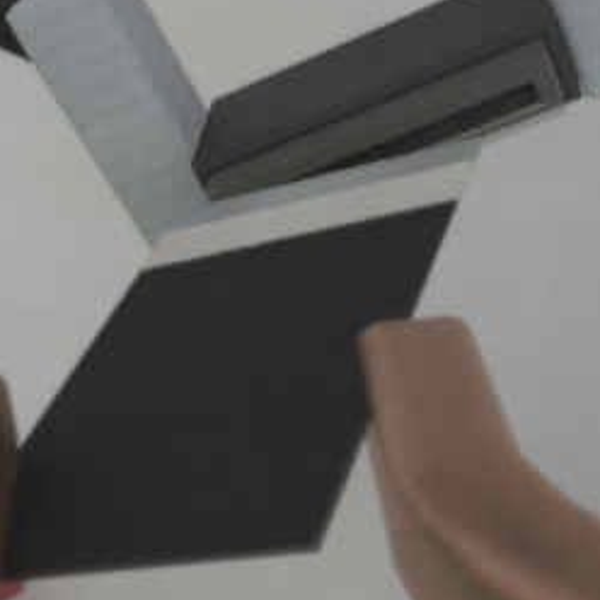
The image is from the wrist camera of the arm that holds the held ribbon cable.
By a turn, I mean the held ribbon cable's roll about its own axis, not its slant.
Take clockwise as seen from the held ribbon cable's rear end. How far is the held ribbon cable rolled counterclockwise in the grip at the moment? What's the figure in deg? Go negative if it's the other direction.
17.7
